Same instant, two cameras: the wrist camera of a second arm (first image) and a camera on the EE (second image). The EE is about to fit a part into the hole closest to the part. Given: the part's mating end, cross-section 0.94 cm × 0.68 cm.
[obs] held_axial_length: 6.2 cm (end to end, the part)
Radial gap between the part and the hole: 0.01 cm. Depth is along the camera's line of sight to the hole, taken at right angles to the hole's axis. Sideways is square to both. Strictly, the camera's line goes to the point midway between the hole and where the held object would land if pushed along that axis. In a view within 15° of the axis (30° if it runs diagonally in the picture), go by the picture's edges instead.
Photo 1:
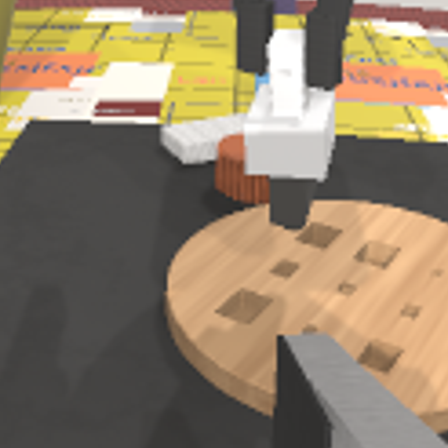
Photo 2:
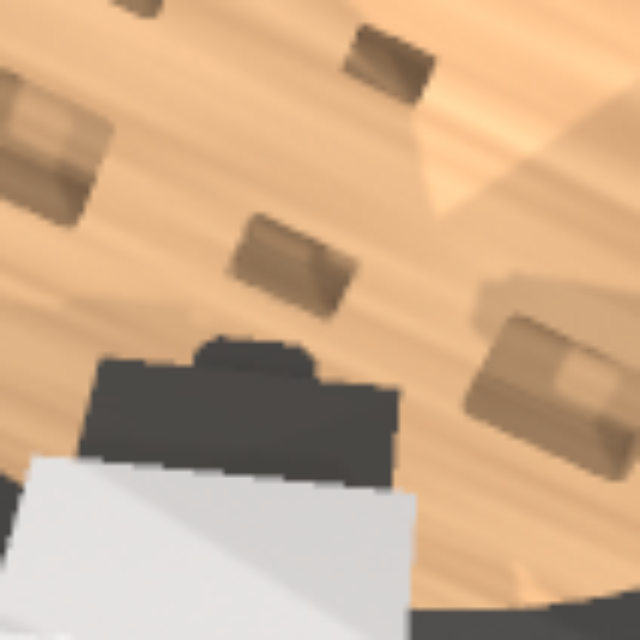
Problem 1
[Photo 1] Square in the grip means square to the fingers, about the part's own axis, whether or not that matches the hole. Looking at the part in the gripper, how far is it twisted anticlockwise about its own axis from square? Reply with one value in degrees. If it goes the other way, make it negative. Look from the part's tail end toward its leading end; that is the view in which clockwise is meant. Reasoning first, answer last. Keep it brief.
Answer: Across its leading end, its midline runs from [286, 223] to [302, 224]
Square in the fingers, that would run from [287, 221] to [301, 226]
So it's rolled about 17° anticlockwise
Answer: 17
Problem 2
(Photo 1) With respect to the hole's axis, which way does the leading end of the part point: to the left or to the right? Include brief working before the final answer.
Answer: Leading end at [294, 224]
50 mm back along its center line: [290, 76]
If it were straight, that would be at [306, 68]
The difference has a component of 15.9 px to the left
At about 3.57 px/mm, that's 15.9 / 3.57 = 4.5 mm
Its tail end leans asin(4.5 / 50) = 5° that way, so its leading end points to the right
Answer: Right
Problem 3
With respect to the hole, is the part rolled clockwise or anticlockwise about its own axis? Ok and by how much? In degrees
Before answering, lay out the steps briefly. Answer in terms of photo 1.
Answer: Across its leading end, its midline runs from [286, 223] to [302, 224]
Matched to the hole, that would run from [287, 221] to [301, 226]
So it's rolled about 17° anticlockwise
Answer: Anticlockwise, 17 deg
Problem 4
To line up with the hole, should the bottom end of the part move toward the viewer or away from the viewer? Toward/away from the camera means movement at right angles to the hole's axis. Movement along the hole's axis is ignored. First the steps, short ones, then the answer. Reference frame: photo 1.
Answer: Photo 1: leading end at [294, 224], hole at [285, 268]
Photo 2: leading end at [258, 365], hole at [293, 271]
Let g be the gap along the axis, d the offset away from photo 1's camera, and s the offset to the right in photo 1
s ≈ 1.7 mm
In photo 1 it looks 13.8 mm out along the axis: 0.86 g + 0.52 d = 13.8
In photo 2 it looks 0.5 mm across the axis (right is positive): -0.92 d - 0.39 s = 0.5
Solving: g = 16.8 mm, d = -1.3 mm
Answer: Away
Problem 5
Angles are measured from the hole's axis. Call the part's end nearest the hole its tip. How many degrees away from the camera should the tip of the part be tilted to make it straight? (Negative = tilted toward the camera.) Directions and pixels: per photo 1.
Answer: -8°
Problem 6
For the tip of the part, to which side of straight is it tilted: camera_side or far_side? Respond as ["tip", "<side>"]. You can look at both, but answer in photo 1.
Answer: ["tip", "far_side"]
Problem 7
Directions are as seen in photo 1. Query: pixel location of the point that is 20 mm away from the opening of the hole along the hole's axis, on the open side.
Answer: [290, 212]
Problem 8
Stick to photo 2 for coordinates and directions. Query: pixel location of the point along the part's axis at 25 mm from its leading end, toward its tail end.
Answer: [221, 591]
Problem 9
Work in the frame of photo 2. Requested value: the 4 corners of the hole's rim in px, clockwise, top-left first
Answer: [255, 215], [359, 264], [329, 325], [227, 278]
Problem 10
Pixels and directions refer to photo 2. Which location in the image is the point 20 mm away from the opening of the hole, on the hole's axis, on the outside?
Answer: [234, 404]
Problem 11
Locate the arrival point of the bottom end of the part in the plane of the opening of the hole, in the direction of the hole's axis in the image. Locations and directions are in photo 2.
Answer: [306, 255]
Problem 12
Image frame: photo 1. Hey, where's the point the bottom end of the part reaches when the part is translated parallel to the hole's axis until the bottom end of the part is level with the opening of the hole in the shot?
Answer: [290, 270]
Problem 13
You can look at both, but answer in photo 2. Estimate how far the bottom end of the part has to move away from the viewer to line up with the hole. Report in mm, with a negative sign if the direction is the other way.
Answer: 2.0
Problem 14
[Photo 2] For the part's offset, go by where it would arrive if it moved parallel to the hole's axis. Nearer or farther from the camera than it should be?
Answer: nearer
